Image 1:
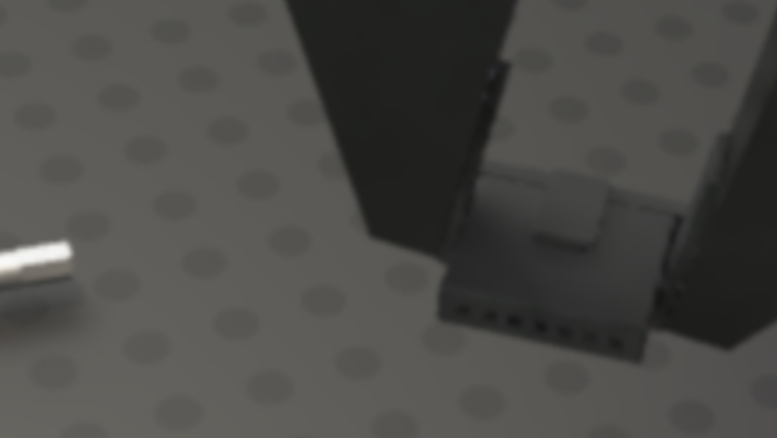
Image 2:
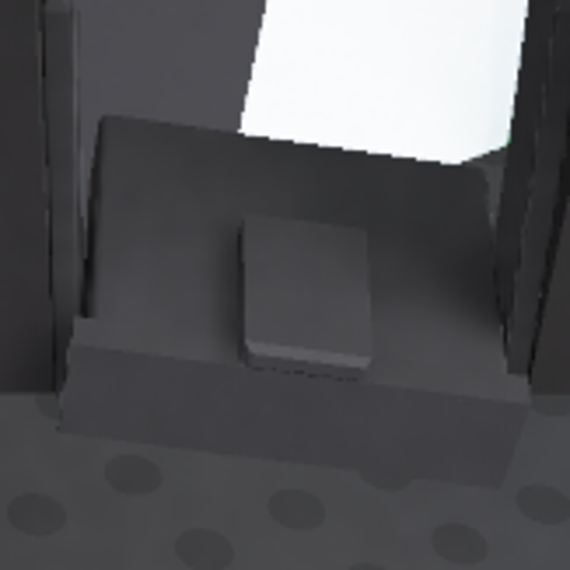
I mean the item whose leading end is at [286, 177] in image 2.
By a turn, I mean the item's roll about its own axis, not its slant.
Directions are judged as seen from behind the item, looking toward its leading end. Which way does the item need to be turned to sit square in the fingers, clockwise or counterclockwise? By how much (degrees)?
counterclockwise, 9 deg
